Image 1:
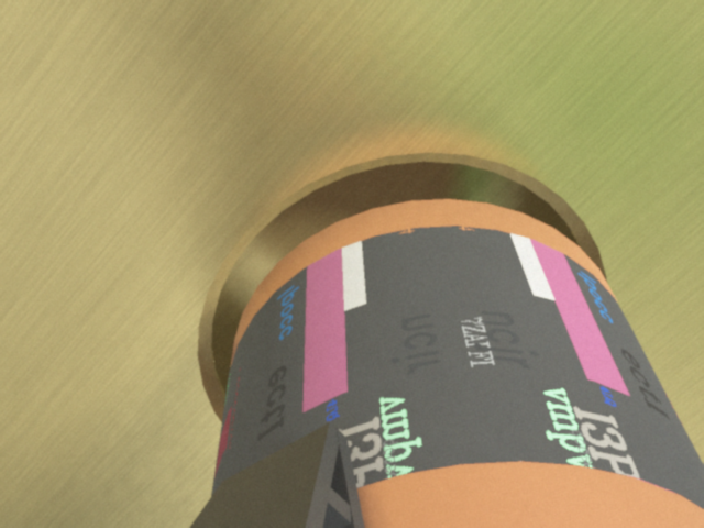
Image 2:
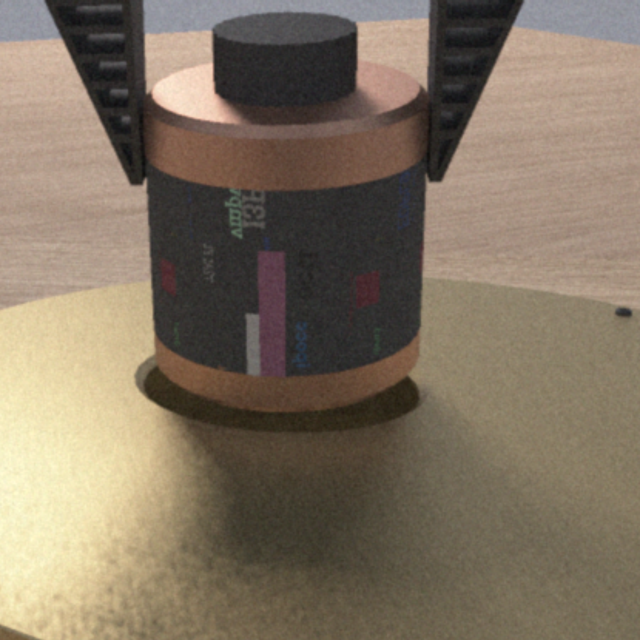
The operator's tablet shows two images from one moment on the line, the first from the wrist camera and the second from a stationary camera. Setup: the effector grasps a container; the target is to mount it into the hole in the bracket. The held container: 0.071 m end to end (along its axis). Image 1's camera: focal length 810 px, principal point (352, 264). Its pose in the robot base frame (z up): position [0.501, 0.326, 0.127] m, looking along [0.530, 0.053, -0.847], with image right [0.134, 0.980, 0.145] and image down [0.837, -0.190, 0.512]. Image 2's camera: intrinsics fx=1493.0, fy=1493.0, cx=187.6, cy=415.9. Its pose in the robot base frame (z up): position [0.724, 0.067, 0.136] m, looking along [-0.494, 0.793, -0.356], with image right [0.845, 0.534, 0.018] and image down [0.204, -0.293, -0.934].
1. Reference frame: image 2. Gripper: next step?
Swing the container's rear end 3° to the right and 6° away from the viewer, pivoting on its leading end. Move the container 1 mm toward the viewer. Then guide it straight in.
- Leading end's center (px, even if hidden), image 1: (425, 361)
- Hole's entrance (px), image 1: (408, 344)
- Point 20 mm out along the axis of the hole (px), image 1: (438, 433)
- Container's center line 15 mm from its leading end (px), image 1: (437, 433)
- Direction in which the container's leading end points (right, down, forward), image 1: [-0.03, -0.54, 0.84]
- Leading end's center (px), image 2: (286, 356)
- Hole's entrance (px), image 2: (281, 378)
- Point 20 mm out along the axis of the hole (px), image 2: (285, 290)
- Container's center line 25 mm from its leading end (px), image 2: (285, 248)
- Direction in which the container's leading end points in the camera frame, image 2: [0.03, 0.89, 0.45]
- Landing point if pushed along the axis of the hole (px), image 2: (285, 376)
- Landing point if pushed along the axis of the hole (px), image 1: (419, 343)
